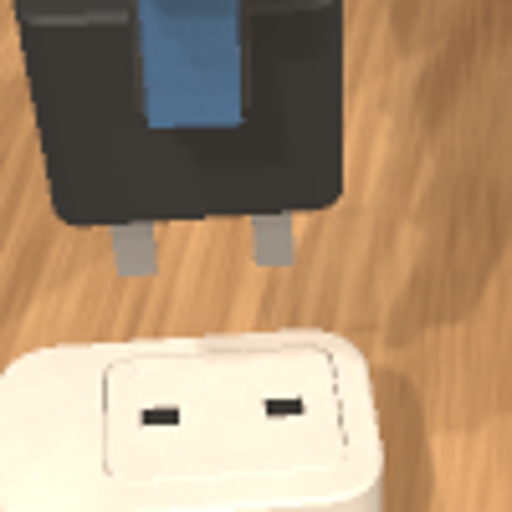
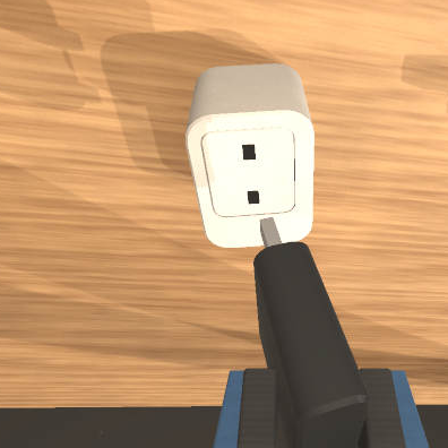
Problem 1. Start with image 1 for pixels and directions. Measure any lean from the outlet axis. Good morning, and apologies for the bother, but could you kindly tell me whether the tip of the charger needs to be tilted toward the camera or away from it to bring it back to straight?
Toward
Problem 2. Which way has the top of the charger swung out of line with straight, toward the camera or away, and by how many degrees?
Toward the camera, 11°
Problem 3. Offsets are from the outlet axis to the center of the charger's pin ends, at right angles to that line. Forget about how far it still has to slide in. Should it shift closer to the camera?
No
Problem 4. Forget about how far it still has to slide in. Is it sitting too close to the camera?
Yes
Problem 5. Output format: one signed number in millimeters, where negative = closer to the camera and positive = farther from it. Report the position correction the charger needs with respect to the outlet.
4.4
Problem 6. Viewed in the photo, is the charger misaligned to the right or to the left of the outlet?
Left
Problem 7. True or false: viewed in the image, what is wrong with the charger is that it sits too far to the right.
False
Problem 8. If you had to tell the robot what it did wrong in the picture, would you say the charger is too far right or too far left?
I'd say it's too far left.
